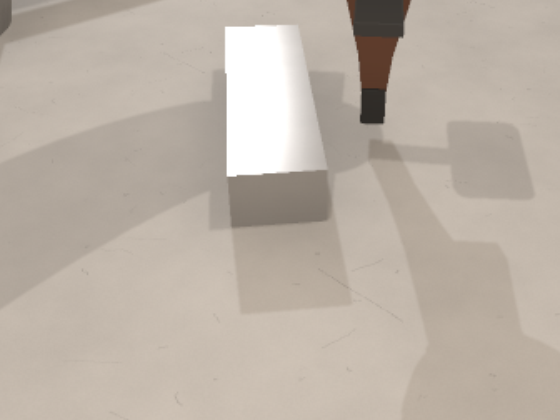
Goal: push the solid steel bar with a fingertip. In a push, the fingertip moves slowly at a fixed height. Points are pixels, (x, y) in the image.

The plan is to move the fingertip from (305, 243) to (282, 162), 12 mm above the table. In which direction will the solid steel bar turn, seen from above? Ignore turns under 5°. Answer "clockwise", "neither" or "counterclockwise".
neither
